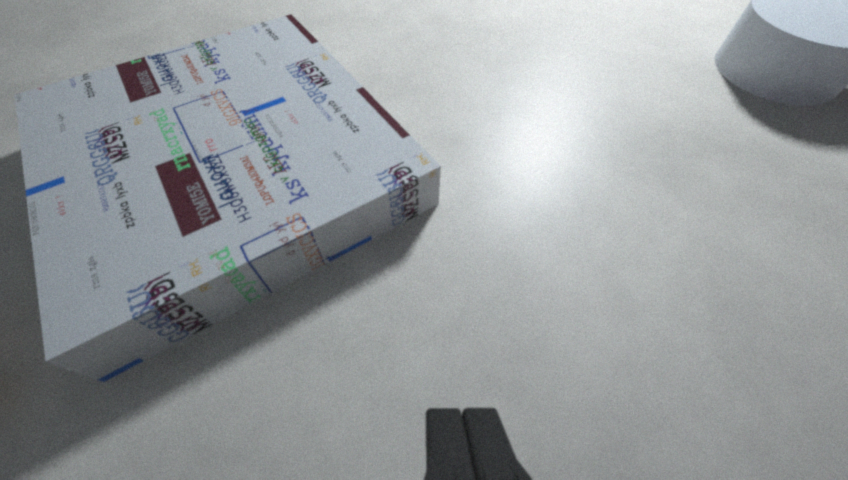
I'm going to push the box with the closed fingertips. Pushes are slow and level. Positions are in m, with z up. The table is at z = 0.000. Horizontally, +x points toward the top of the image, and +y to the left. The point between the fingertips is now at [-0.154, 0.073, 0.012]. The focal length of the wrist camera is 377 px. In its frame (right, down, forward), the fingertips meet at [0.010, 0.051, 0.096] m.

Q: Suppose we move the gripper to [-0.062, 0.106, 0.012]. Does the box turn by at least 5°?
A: Yes.

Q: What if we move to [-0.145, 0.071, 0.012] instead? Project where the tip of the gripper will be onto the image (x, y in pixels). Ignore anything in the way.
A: [467, 400]

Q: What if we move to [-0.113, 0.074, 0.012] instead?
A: [452, 292]
